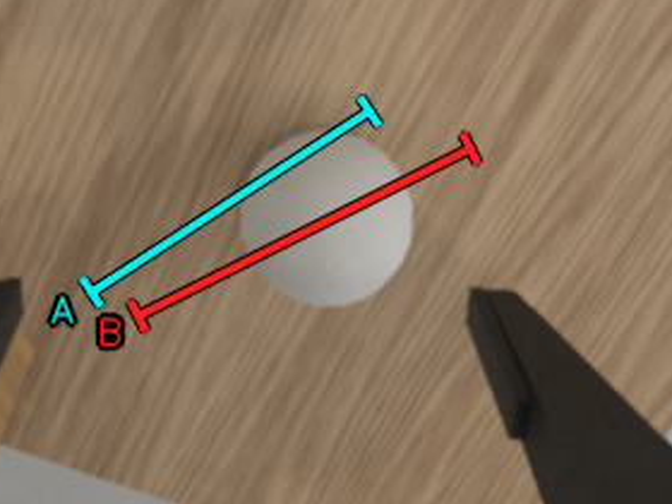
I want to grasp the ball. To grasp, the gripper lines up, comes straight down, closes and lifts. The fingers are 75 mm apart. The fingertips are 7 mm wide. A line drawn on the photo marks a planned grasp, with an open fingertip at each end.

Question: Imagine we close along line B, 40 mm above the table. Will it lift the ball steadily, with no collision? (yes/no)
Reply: no
